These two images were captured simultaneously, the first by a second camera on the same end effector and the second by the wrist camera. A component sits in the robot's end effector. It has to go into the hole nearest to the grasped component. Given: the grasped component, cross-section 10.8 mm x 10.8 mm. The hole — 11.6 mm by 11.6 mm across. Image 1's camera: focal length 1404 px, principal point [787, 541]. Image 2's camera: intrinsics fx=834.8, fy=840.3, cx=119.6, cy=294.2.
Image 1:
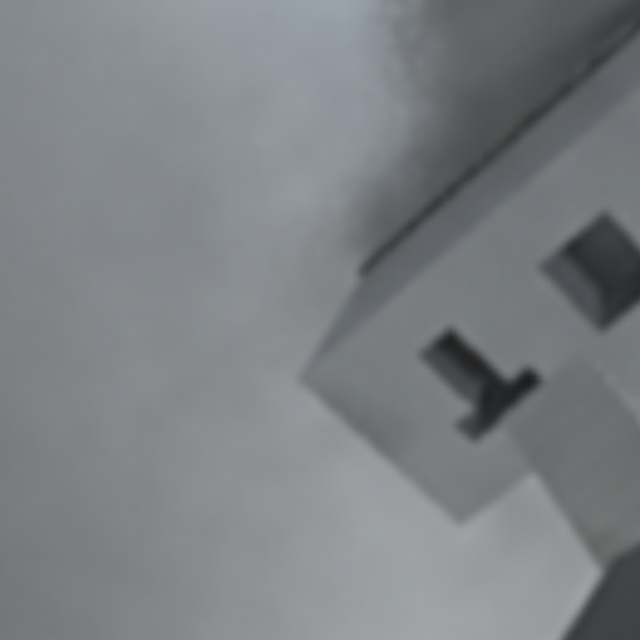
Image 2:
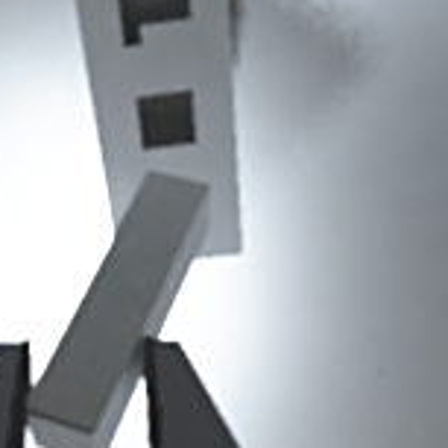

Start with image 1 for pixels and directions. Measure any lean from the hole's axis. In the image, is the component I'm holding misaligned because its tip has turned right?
No

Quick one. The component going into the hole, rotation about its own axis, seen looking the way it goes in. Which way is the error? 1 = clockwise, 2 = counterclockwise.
1

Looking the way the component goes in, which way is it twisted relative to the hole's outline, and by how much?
Clockwise, 8°

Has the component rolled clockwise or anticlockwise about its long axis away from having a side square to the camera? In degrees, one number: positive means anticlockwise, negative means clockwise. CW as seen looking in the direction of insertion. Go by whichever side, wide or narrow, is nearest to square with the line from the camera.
6
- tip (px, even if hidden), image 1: [568, 411]
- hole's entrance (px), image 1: [603, 273]
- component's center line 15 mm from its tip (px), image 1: [631, 496]
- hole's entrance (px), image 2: [166, 120]
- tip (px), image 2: [180, 198]
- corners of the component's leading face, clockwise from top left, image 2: [152, 170], [208, 184], [207, 224], [154, 211]
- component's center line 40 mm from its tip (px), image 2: [86, 390]
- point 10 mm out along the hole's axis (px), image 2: [170, 139]
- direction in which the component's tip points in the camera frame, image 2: [0.38, -0.75, 0.55]
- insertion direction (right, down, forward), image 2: [-0.02, -0.54, 0.84]
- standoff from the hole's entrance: 36.1 mm
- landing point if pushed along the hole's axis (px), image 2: [166, 120]
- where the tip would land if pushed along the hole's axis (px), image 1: [603, 273]
